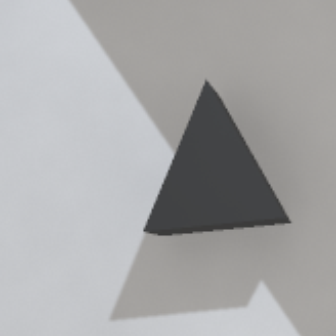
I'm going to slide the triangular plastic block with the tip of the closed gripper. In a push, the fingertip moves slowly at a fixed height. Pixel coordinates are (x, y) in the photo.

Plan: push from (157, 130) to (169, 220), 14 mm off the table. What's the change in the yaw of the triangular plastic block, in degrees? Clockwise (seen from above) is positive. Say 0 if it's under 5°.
-23
